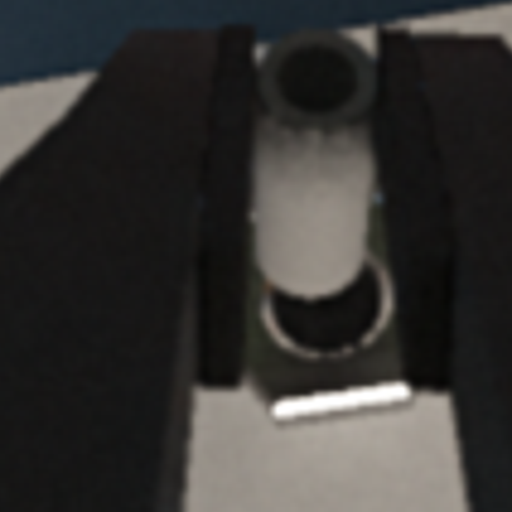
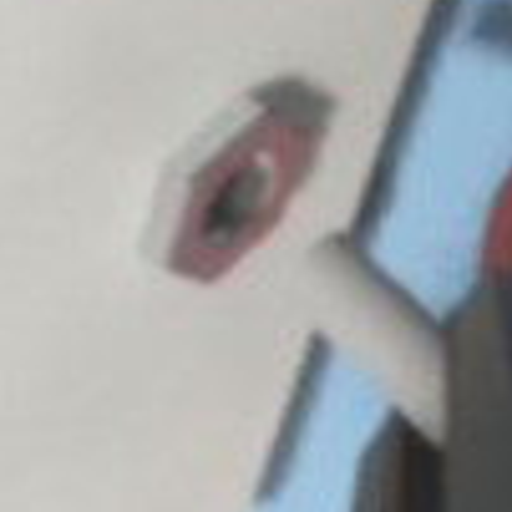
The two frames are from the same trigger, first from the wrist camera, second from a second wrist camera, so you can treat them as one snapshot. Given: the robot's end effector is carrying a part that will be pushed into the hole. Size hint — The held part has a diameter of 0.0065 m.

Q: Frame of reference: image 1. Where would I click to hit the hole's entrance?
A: (326, 297)
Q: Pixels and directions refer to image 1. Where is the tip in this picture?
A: (309, 246)
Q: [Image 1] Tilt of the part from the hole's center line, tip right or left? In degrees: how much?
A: left, 8°
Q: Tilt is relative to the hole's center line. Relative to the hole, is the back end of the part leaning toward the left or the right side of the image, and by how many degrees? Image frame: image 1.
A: Toward the right side, 8 degrees
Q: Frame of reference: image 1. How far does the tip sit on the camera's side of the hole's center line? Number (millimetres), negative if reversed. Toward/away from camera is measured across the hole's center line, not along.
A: 0.6
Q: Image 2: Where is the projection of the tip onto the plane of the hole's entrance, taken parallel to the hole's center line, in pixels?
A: (234, 204)
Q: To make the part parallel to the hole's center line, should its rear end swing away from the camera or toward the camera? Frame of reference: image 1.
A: away
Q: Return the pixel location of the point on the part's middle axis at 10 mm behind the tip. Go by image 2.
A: (409, 355)
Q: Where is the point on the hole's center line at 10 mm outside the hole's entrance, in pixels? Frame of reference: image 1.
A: (306, 222)
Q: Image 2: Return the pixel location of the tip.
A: (315, 263)
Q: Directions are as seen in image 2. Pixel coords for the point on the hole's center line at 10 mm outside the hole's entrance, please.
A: (339, 276)
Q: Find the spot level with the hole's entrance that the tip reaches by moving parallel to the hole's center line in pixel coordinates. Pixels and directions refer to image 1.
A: (325, 306)
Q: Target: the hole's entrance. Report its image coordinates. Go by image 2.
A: (239, 203)
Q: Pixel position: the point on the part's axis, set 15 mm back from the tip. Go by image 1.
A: (315, 115)
